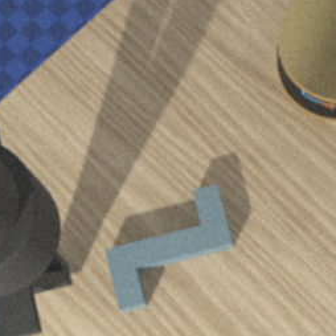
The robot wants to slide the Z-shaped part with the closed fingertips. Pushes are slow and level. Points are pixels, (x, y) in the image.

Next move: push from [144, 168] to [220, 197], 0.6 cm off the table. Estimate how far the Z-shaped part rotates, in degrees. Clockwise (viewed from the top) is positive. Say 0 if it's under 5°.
16
